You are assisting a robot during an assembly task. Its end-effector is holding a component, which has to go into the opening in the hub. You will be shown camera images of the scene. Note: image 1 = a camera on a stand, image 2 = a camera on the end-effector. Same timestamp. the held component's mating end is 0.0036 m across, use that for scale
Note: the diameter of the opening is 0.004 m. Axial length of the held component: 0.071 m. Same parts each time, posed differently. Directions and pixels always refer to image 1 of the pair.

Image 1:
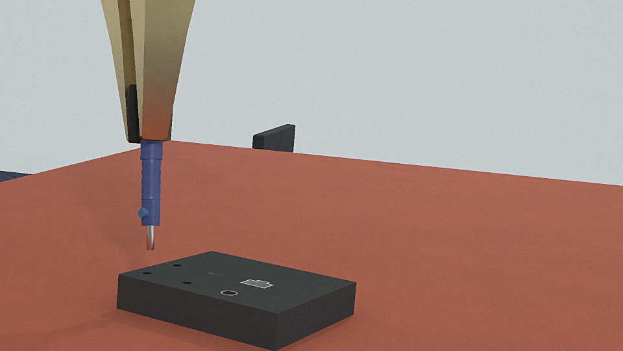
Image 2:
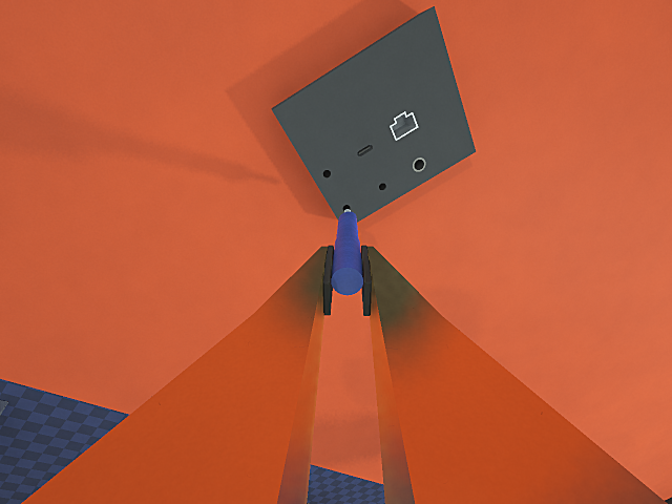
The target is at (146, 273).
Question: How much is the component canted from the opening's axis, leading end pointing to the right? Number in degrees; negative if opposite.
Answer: 3
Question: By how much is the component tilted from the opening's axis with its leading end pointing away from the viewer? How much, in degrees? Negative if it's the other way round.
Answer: -13
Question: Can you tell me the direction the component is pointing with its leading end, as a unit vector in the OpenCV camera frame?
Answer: [0.00, 1.00, -0.09]

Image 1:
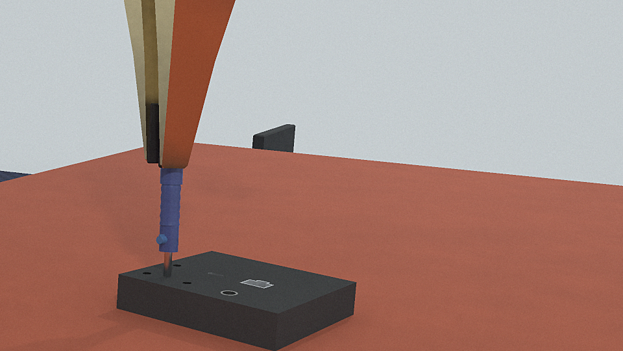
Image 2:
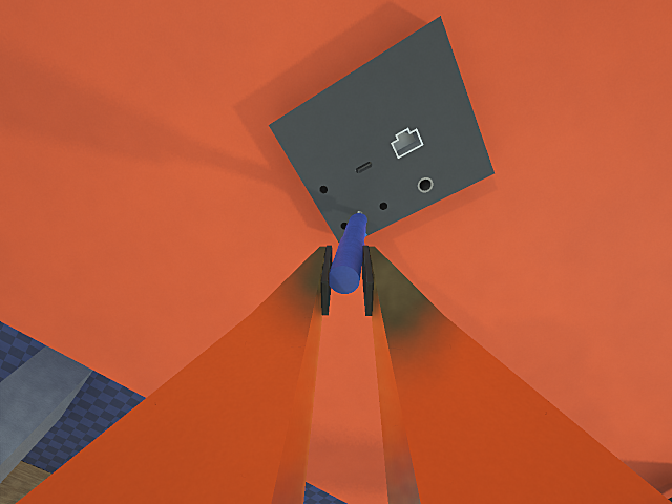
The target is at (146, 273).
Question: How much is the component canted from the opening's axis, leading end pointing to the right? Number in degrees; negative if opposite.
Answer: 1
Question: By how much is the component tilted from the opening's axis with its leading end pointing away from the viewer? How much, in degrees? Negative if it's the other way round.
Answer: -6
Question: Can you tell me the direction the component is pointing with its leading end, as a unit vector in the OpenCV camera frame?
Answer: [-0.05, 1.00, 0.02]

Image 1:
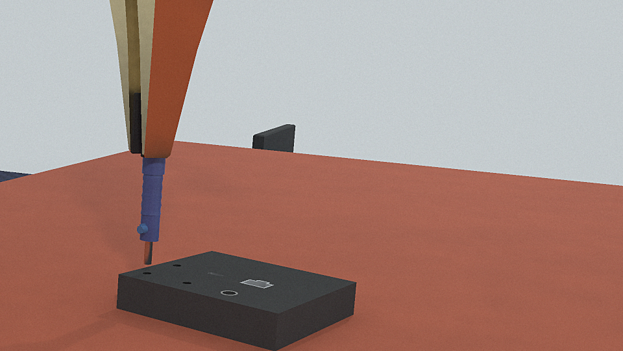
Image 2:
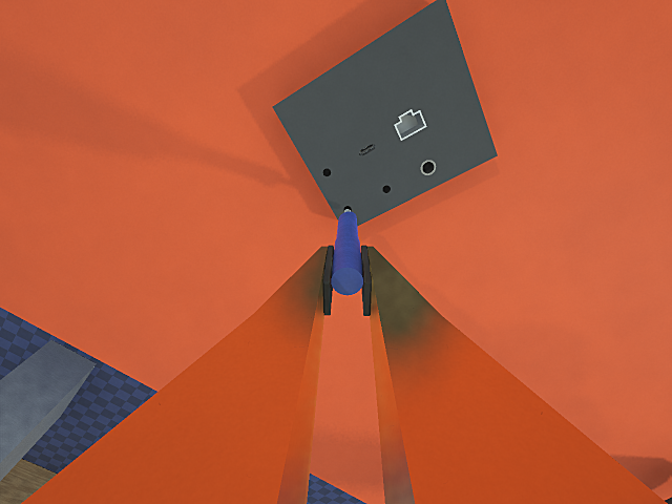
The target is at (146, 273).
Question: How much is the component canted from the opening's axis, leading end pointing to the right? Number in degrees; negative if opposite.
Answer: 0
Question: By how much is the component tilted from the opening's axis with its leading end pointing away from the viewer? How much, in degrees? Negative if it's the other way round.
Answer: 0
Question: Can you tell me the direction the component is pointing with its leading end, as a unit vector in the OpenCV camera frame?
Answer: [-0.08, 0.99, 0.12]

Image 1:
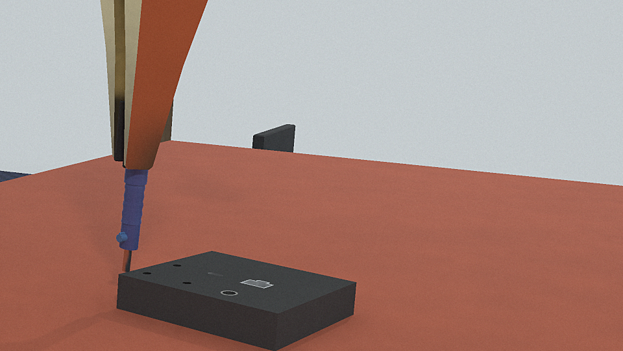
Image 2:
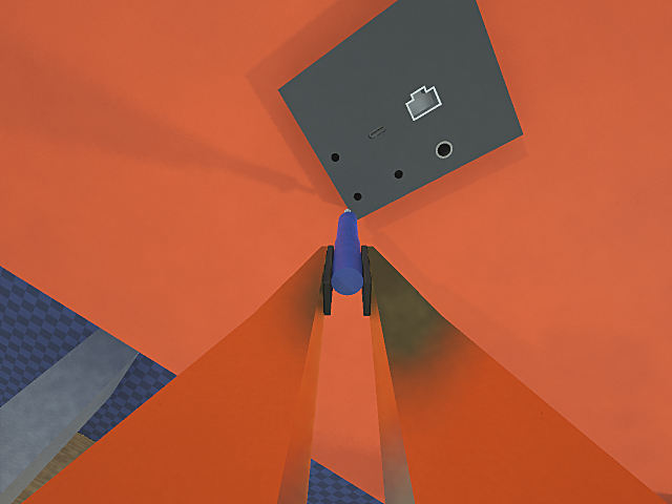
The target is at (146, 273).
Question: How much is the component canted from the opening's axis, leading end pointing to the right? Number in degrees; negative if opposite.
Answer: -3
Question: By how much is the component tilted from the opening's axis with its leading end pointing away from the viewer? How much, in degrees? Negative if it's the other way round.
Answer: 5
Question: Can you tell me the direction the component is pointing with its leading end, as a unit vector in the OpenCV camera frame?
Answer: [-0.14, 0.97, 0.20]
